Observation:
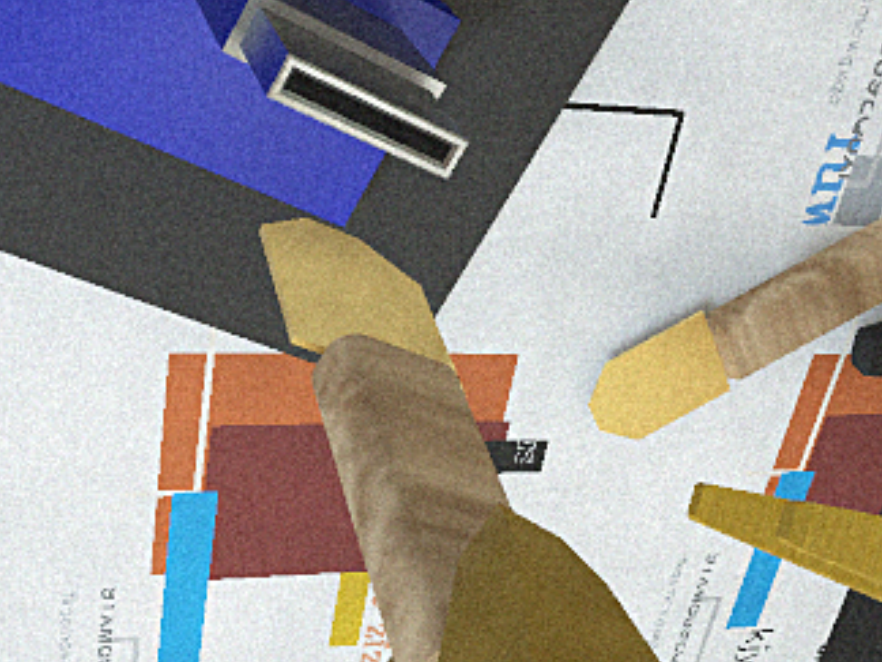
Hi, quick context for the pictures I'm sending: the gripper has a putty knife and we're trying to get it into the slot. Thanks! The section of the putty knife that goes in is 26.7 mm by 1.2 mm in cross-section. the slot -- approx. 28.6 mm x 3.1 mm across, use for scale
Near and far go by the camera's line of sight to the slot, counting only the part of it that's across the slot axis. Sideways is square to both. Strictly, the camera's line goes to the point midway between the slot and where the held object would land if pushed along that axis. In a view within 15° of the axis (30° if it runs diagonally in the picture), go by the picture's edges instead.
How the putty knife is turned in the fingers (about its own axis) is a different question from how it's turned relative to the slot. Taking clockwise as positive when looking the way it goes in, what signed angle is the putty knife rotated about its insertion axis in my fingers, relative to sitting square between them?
-2.0°

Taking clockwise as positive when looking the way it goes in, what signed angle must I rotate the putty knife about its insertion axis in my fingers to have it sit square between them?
2.0°

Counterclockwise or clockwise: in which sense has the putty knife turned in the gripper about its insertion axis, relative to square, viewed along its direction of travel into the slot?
Counterclockwise

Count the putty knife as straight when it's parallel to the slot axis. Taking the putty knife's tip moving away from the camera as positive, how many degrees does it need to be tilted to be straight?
3.6°

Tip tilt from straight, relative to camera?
3.6° toward the camera.

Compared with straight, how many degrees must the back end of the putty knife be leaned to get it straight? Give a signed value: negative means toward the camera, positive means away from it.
-3.6°

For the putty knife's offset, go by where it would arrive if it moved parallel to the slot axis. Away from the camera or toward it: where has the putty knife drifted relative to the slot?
Away from it

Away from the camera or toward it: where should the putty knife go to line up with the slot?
Toward it

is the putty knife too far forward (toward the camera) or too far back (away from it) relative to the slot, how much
too far back, 6.1 mm

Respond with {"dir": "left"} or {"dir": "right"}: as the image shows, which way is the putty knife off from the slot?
{"dir": "left"}

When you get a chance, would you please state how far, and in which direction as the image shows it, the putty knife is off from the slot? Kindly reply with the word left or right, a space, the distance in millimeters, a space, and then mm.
left 13.6 mm

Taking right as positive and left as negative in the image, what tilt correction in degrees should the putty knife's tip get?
-4.9°
